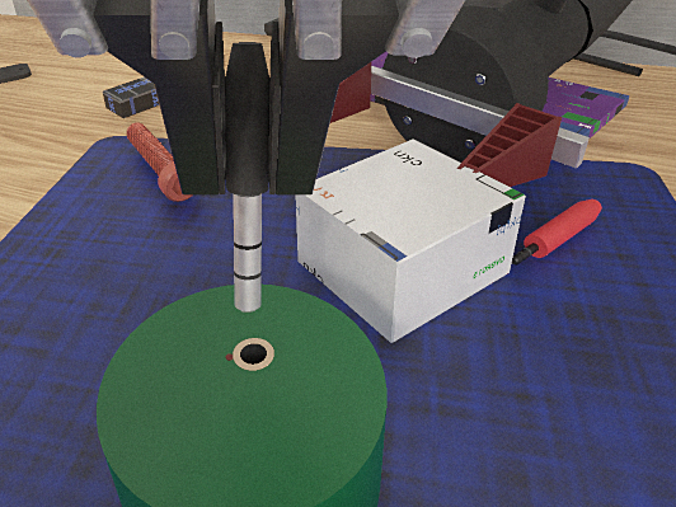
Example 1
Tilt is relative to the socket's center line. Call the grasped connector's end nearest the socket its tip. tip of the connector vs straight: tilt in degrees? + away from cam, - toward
-13°
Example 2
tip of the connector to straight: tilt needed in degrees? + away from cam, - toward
+13°
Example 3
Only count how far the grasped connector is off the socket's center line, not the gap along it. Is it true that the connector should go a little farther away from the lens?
Yes
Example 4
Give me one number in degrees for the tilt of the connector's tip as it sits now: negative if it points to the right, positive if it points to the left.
+5°
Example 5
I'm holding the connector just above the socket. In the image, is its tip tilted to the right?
No
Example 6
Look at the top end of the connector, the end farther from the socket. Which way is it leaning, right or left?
Right
